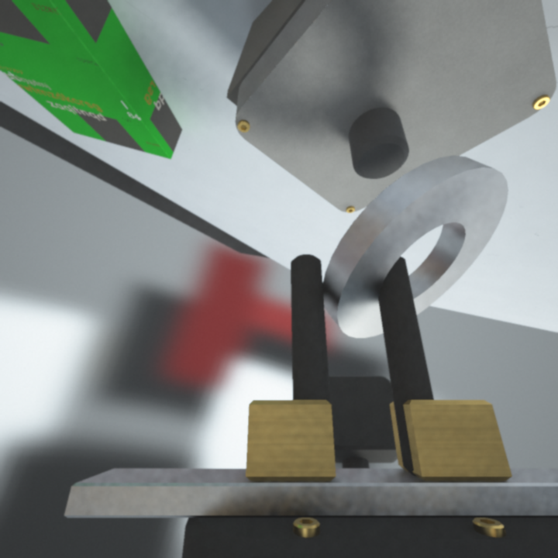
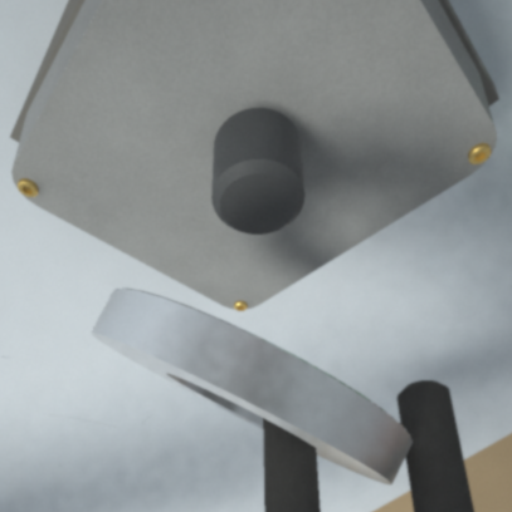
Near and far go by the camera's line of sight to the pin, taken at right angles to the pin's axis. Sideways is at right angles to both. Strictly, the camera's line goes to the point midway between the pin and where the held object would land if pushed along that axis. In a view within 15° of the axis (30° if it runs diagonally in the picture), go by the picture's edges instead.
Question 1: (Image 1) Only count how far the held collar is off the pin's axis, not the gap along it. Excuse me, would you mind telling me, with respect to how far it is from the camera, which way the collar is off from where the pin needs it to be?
Too near the camera
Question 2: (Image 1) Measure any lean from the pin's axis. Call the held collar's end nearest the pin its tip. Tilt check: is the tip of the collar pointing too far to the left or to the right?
left
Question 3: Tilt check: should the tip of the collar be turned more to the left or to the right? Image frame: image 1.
right
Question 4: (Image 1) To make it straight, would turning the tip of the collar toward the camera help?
Yes
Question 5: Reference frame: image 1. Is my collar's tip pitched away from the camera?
Yes.
